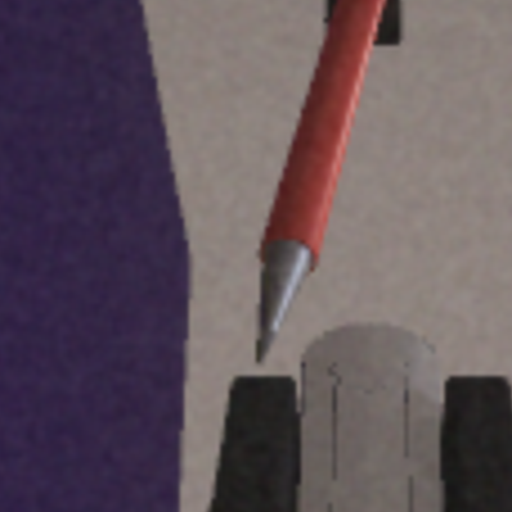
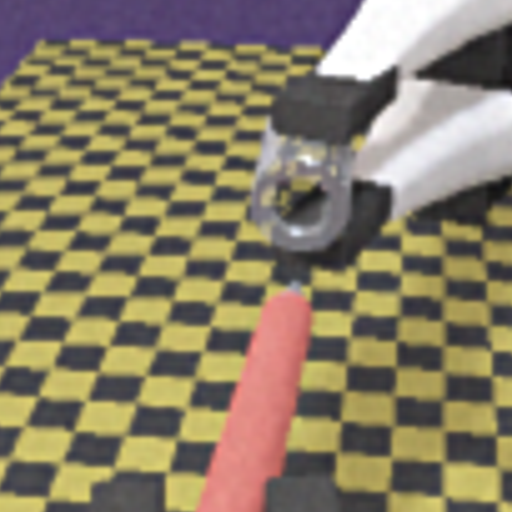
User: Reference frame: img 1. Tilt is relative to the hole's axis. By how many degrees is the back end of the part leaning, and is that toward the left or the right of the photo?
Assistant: 9°, toward the right.

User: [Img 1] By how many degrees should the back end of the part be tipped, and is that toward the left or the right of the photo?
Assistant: 9°, toward the left.

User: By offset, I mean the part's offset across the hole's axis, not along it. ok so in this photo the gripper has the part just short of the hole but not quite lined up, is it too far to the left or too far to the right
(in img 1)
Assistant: too far to the left

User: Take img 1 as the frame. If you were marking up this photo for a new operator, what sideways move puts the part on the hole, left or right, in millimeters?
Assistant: Right, 14 mm

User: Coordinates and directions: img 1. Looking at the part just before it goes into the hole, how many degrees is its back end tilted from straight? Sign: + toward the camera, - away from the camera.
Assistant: -2°

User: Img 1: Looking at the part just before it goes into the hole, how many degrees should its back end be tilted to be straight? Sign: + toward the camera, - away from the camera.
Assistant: +2°
